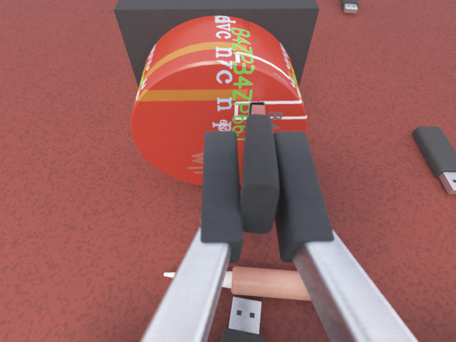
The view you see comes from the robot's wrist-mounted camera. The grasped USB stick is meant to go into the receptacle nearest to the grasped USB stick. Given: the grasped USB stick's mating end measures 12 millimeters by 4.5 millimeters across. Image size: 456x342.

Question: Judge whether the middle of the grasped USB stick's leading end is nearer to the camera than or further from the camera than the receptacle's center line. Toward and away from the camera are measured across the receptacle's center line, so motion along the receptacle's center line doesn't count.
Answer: Nearer

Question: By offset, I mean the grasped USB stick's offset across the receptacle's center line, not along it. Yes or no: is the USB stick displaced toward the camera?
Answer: Yes

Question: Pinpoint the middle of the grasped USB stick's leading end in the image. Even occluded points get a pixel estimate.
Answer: [256, 120]

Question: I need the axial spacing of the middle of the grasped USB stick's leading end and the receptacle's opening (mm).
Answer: 3

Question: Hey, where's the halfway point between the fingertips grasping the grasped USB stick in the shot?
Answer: [252, 148]

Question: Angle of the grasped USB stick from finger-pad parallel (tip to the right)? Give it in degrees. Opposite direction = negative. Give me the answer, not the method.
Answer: 6

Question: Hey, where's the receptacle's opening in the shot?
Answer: [255, 115]

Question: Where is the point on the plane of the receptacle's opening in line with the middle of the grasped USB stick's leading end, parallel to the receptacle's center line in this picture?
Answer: [255, 114]

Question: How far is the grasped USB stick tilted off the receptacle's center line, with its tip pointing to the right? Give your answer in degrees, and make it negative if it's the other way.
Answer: 3

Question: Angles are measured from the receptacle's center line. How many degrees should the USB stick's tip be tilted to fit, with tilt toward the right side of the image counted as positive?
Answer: -3°

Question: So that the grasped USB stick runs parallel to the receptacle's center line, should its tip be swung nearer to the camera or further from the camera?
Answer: Nearer

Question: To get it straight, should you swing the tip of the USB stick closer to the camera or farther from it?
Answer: closer
